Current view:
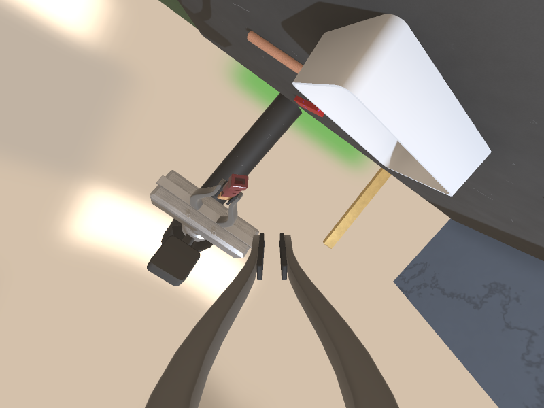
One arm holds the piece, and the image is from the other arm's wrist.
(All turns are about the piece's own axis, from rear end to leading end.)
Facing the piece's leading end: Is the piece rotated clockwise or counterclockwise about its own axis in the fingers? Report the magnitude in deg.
31.0° counterclockwise
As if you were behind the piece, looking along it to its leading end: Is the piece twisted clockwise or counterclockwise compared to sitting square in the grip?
clockwise
